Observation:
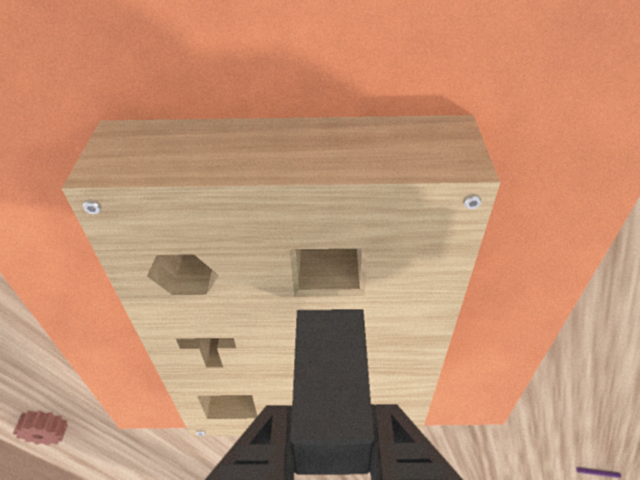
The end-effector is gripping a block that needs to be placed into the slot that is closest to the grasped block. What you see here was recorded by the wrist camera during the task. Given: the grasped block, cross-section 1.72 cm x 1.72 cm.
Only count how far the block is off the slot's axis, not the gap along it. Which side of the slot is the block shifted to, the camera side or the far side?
The far side, 4.9 mm.
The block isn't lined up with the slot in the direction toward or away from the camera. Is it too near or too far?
Too far
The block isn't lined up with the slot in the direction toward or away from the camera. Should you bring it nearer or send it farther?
Nearer
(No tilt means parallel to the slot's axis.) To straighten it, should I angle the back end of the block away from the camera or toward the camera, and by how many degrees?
Away from the camera, 2.8 degrees
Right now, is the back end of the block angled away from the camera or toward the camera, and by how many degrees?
Toward the camera, 2.8 degrees
